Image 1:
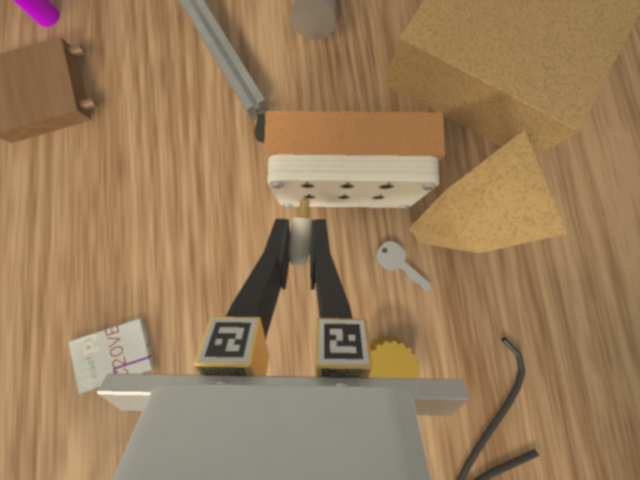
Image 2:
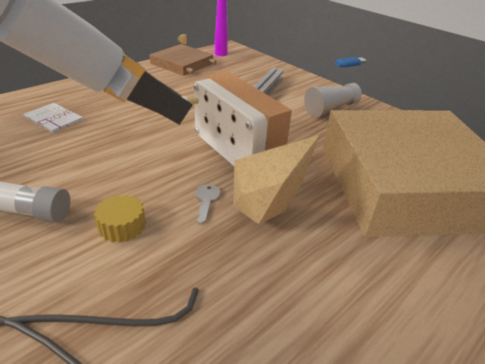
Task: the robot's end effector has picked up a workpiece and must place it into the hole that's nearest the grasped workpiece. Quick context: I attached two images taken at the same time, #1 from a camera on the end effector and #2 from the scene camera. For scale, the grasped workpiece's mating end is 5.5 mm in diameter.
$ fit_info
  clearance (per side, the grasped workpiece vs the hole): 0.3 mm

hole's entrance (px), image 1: (307, 185)
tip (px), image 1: (305, 199)
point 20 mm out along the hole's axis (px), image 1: (307, 222)
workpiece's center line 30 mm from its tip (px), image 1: (298, 255)
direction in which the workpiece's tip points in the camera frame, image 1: [0.10, -0.99, 0.10]
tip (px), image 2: (198, 100)
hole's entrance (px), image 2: (206, 98)
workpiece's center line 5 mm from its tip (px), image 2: (192, 101)
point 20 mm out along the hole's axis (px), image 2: (185, 103)
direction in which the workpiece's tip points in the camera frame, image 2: [0.86, -0.29, 0.42]
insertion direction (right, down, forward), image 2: [0.81, -0.32, 0.49]
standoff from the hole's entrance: 7.2 mm
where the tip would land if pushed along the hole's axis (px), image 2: (205, 98)
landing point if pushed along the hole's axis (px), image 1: (305, 186)
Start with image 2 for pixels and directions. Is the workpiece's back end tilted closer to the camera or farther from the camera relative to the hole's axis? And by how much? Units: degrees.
farther, 5 degrees
